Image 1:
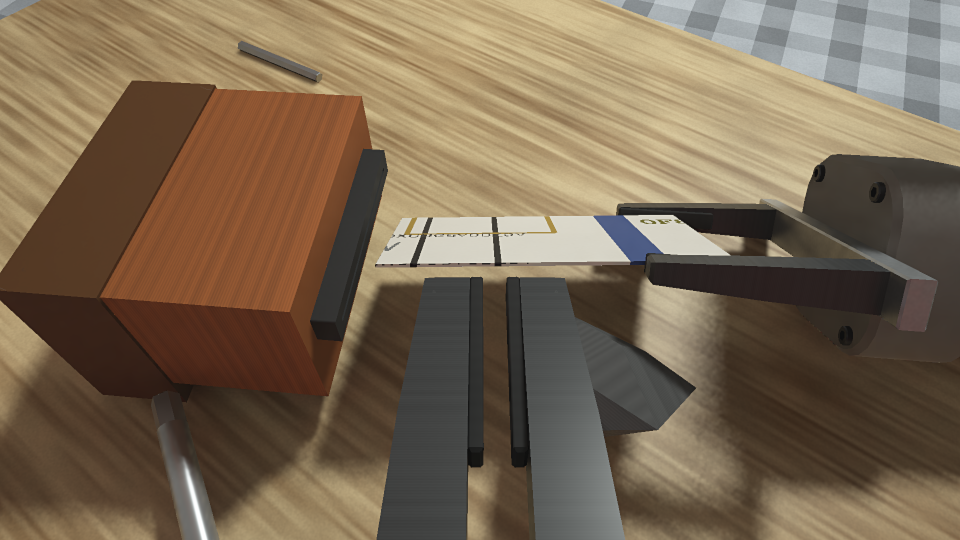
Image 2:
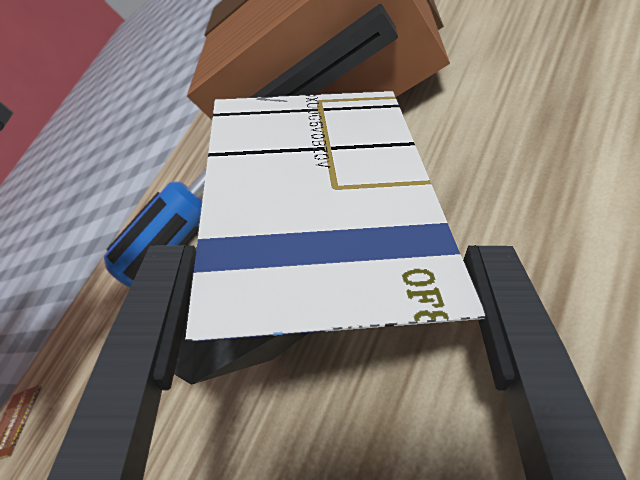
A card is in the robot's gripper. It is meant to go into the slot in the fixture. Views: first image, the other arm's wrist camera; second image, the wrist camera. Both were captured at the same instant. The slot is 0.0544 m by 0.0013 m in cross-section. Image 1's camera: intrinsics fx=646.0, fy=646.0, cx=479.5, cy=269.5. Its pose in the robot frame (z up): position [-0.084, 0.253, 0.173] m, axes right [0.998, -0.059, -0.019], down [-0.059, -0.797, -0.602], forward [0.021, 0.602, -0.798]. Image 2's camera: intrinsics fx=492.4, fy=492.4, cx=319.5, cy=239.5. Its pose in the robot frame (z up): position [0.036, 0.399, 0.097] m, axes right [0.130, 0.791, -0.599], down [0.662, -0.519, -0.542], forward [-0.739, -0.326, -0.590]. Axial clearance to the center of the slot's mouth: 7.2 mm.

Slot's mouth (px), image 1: (364, 237)
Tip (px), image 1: (390, 239)
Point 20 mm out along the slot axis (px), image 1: (436, 242)
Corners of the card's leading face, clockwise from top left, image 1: (401, 218), (401, 221), (376, 266), (375, 262)
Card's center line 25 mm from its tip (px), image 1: (480, 238)
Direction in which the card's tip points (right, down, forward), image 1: [-1.00, 0.01, 0.00]
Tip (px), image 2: (304, 96)
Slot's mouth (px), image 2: (305, 84)
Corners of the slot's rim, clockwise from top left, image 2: (242, 125), (375, 33), (377, 37), (245, 127)
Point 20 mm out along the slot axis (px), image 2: (303, 120)
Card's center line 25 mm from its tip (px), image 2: (311, 141)
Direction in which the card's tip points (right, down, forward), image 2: [-0.09, -0.69, 0.71]
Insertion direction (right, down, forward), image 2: [0.00, -0.74, 0.68]
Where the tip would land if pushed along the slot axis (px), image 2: (305, 84)
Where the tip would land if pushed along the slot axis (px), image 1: (364, 237)

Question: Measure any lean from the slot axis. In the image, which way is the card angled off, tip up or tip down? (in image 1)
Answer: Tip down

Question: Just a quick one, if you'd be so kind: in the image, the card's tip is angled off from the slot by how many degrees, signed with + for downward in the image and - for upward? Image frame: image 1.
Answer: +5°

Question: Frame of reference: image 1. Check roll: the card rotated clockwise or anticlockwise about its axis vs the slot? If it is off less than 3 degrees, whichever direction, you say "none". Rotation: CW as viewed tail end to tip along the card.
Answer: Clockwise

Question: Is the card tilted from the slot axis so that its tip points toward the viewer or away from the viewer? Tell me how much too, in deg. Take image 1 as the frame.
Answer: 4 degrees toward

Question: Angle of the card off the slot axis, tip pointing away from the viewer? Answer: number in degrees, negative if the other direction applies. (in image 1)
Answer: -4

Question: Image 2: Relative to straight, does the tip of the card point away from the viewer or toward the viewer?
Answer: away
